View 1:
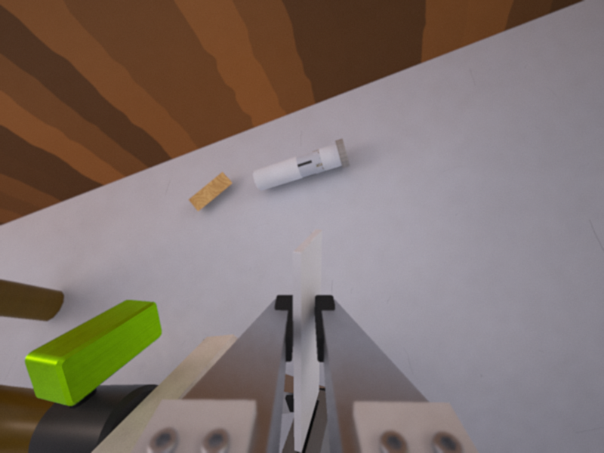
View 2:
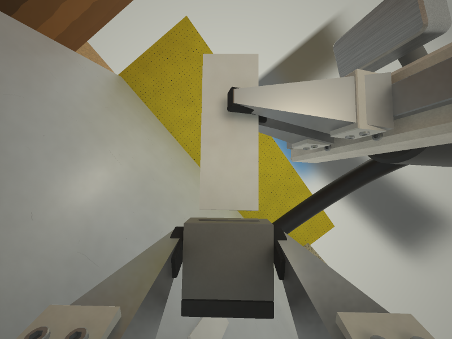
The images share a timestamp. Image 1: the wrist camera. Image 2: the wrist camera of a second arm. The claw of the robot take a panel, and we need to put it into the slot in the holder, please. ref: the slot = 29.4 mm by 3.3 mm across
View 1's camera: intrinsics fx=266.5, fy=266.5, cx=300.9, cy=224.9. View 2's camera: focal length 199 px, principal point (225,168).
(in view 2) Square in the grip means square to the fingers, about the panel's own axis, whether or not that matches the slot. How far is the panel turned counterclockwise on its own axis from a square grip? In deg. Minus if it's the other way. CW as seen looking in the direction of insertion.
-16
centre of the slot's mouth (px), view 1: (308,426)
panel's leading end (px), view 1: (308,417)
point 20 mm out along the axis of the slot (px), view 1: (308,389)
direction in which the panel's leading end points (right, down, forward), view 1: [0.00, 0.97, 0.24]
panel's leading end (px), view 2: (228,210)
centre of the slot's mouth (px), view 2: (228,220)
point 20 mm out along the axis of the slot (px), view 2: (229,179)
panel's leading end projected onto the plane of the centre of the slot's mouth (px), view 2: (228,220)
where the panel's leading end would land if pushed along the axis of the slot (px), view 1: (308,426)
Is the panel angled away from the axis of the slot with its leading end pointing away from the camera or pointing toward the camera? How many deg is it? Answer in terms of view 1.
0°
